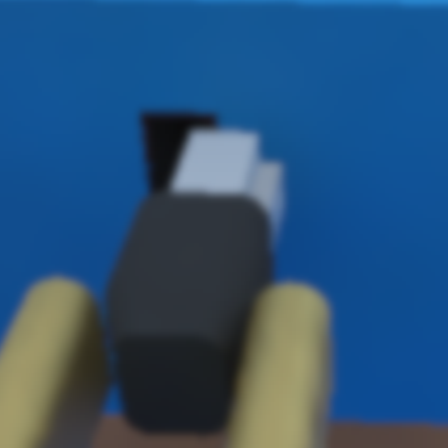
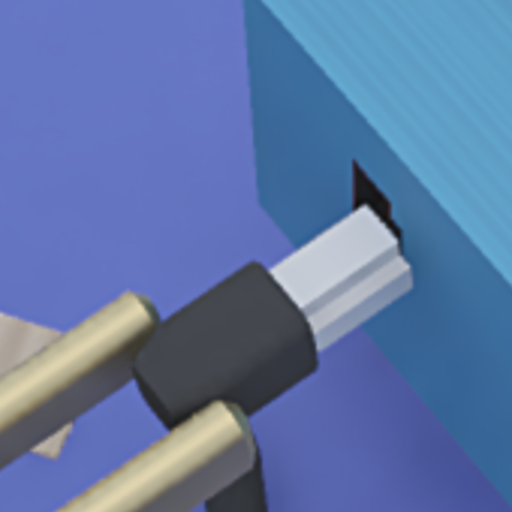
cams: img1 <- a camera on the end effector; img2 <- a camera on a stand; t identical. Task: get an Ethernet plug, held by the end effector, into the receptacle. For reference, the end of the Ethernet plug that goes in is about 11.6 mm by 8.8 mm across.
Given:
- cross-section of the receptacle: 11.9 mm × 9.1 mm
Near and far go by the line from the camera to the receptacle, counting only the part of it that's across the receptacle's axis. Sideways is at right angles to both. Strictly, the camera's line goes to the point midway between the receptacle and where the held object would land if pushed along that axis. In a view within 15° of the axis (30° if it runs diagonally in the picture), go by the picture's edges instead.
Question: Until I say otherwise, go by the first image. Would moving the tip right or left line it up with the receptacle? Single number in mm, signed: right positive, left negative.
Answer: -4.8
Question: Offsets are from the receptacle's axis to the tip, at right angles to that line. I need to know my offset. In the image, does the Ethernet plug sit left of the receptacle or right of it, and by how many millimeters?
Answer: Right of it, 4.8 mm
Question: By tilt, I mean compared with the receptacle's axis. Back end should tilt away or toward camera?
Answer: toward
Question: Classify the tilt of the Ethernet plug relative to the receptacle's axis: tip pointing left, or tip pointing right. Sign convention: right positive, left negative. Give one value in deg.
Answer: -2.8
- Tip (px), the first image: [229, 181]
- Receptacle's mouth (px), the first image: [183, 170]
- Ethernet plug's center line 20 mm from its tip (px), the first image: [200, 286]
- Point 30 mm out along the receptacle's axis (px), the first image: [116, 310]
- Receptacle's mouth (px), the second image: [372, 209]
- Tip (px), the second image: [386, 246]
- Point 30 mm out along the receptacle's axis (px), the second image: [170, 331]
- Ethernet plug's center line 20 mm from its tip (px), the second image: [254, 336]
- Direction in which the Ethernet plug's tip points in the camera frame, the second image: [0.80, -0.56, 0.20]
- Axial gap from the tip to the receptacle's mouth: 1.6 mm
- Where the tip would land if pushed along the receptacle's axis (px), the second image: [396, 239]
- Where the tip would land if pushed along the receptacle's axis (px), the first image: [232, 175]
